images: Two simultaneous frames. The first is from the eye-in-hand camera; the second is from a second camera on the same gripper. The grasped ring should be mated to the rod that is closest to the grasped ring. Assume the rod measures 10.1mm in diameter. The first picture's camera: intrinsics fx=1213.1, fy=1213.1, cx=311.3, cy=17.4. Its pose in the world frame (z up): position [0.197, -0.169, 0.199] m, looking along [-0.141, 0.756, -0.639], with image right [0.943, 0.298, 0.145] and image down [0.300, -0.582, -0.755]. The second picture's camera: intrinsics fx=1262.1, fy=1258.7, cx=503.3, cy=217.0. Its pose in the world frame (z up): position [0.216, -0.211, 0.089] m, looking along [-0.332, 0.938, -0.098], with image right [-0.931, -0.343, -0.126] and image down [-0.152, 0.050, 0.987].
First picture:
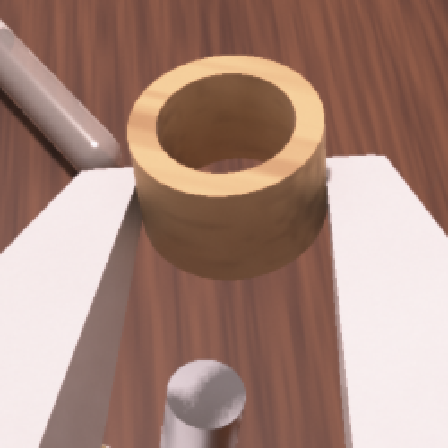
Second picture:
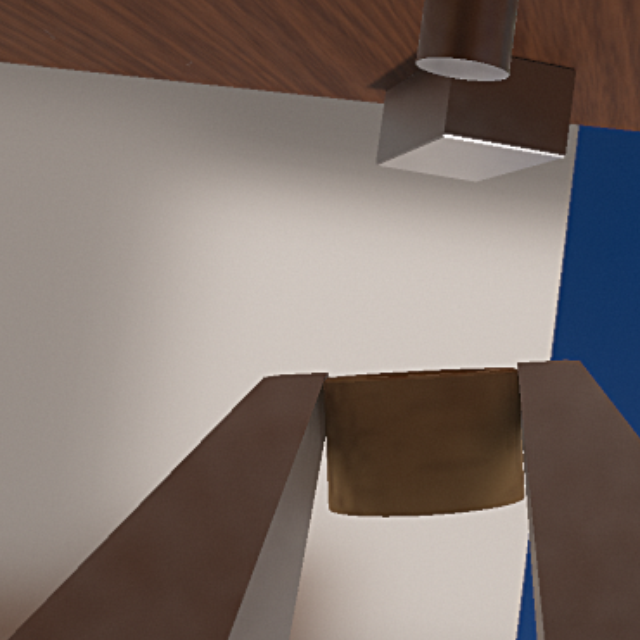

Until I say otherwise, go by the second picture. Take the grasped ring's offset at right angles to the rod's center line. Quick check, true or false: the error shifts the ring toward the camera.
False
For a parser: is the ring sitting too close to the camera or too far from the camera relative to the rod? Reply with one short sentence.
It is too far from the camera.
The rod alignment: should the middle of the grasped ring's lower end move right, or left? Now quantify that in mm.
Right, 0.1 mm
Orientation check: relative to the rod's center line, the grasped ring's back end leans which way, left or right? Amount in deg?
Right, 10°
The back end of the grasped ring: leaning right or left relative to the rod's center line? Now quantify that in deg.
Right, 10°
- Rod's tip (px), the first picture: [206, 393]
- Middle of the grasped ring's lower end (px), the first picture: [235, 207]
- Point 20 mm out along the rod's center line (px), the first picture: [221, 299]
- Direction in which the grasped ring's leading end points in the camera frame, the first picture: [0.03, 0.76, 0.65]
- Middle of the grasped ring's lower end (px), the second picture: [421, 372]
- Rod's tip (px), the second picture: [462, 69]
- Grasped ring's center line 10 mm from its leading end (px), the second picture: [425, 466]
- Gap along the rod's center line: 32.9 mm
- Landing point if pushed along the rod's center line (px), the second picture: [460, 75]
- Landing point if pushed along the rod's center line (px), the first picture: [208, 372]
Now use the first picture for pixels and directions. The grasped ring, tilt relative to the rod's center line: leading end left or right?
Right
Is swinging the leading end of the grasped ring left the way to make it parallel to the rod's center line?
Yes
